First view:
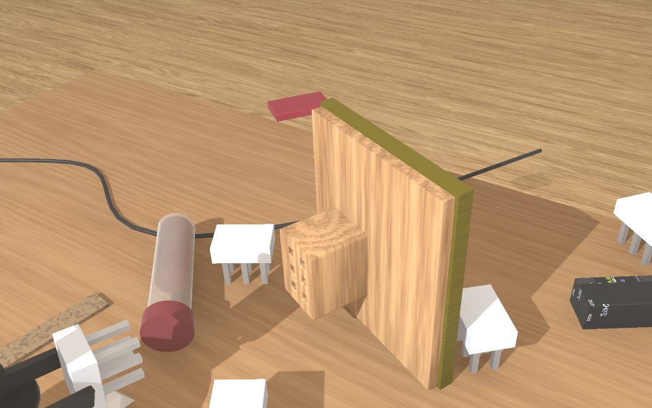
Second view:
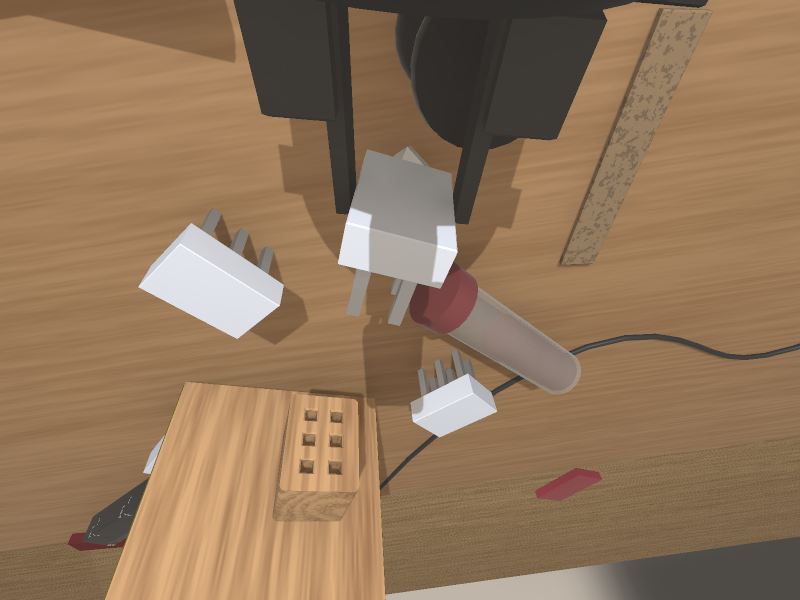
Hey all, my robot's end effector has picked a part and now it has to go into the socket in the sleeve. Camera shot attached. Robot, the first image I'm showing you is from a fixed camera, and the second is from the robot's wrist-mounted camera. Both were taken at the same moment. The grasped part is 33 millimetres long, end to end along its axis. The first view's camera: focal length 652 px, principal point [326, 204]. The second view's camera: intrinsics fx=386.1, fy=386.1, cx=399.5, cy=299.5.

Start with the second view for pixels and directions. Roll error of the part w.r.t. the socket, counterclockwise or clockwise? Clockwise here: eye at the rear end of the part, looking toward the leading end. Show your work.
Across its leading end, its midline runs from [353, 281] to [402, 292]
Matched to the socket, that would run from [352, 283] to [402, 290]
So it's rolled about 8° clockwise
Final answer: Clockwise
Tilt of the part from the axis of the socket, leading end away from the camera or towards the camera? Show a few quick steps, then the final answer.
Leading end at [378, 287]
30 mm back along its center line: [403, 204]
If it were straight, that would be at [407, 201]
The difference has a component of 3.4 px towards the camera
At about 1.76 px/mm, that's 3.4 / 1.76 = 1.9 mm
Its rear end leans asin(1.9 / 30) = 4° that way, so its leading end points away from the camera
Final answer: Away
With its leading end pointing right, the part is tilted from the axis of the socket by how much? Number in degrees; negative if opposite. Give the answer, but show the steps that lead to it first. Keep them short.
Leading end at [378, 287]
30 mm back along its center line: [403, 204]
If it were straight, that would be at [407, 201]
The difference has a component of 2.9 px left
At about 3.91 px/mm, that's 2.9 / 3.91 = 0.7 mm
Its rear end leans asin(0.7 / 30) = 1° that way, so its leading end points right
Final answer: 1
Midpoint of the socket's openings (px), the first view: [297, 274]
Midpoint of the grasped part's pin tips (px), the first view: [136, 348]
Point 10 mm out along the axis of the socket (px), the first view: [281, 281]
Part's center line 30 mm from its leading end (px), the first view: [74, 375]
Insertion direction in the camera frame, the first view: [0.84, -0.33, 0.42]
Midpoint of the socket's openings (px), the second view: [323, 439]
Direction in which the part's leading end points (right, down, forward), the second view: [-0.26, 0.68, 0.69]
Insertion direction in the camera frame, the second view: [-0.29, 0.71, 0.64]
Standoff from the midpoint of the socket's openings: 90.3 mm
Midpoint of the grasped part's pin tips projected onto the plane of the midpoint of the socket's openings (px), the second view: [327, 432]
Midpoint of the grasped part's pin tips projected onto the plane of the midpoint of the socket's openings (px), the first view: [295, 278]
